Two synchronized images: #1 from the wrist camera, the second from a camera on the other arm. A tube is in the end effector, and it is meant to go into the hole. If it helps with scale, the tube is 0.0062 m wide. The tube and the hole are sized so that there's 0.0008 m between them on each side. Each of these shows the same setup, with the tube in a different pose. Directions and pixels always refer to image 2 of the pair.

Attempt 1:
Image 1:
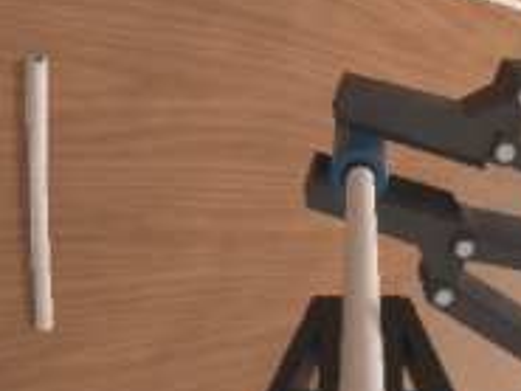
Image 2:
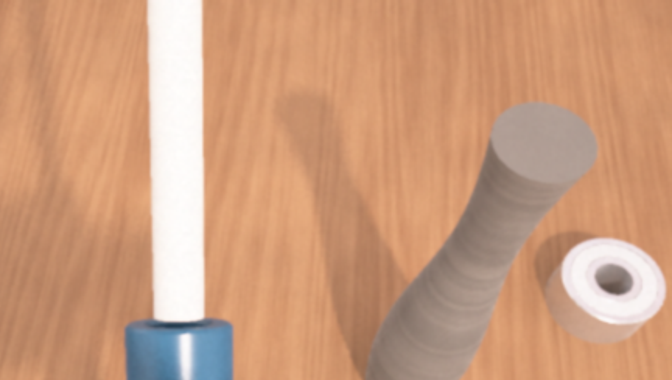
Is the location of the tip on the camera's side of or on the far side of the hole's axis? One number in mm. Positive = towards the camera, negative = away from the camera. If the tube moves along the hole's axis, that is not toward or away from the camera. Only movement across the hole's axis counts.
0.3

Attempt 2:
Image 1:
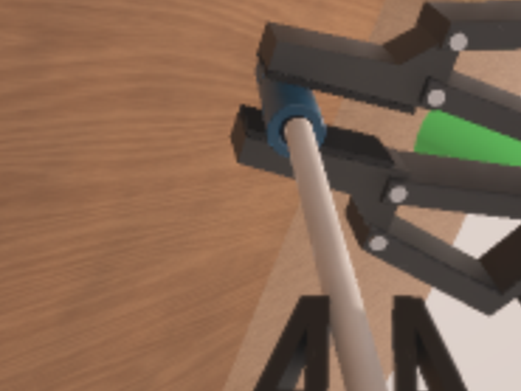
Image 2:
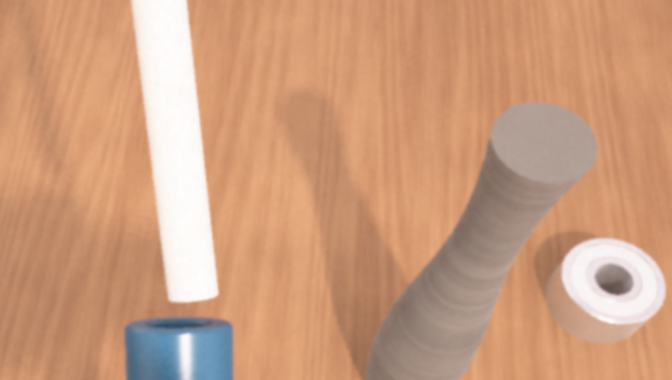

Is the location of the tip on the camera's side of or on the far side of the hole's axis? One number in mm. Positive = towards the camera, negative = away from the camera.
-0.5

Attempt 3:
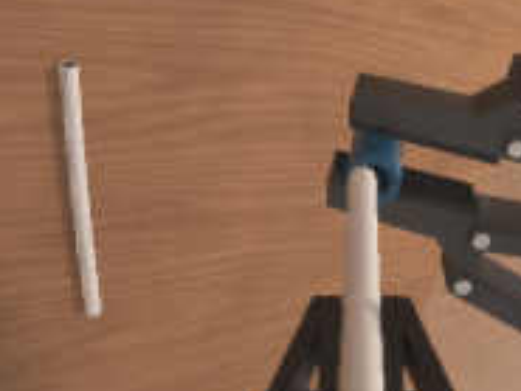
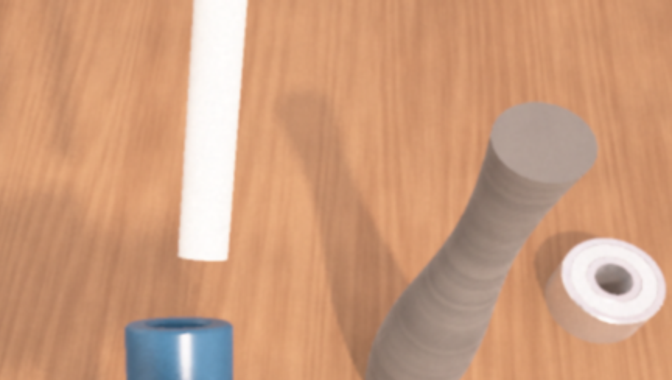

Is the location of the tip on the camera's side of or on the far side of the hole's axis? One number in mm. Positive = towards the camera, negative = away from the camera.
-3.2

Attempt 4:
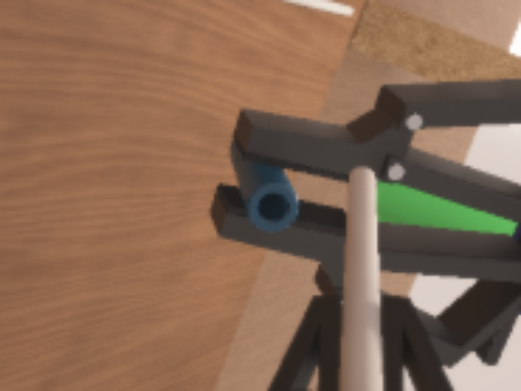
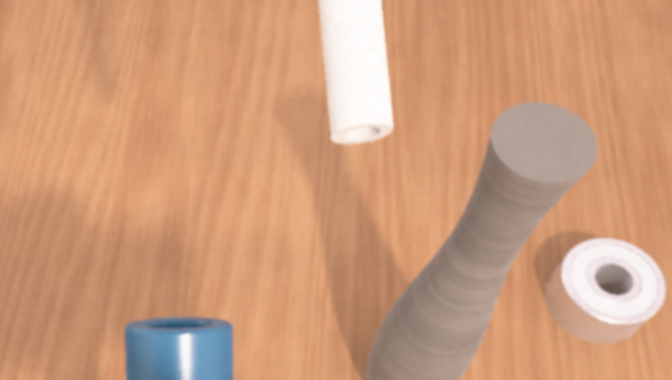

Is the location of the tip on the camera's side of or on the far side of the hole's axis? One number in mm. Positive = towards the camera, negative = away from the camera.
10.3

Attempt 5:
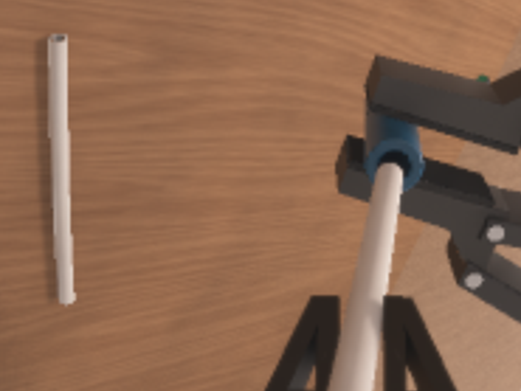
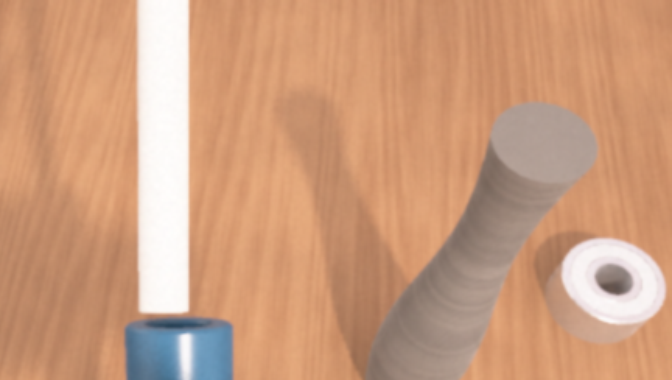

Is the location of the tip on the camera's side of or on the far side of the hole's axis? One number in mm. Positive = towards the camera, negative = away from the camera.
-0.6

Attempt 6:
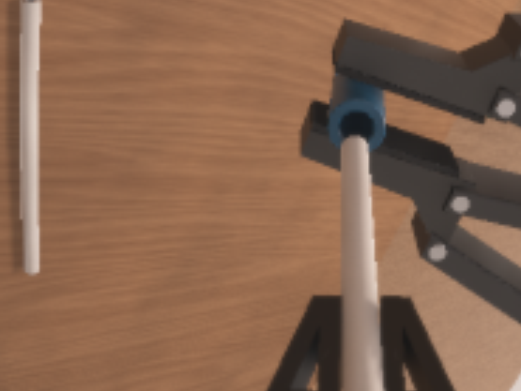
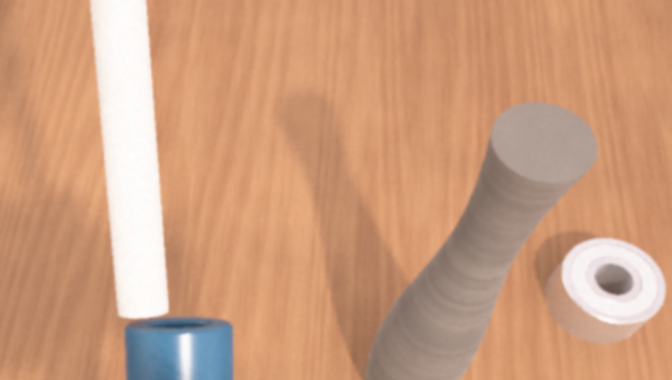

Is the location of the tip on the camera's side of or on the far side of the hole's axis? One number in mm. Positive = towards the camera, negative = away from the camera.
1.0
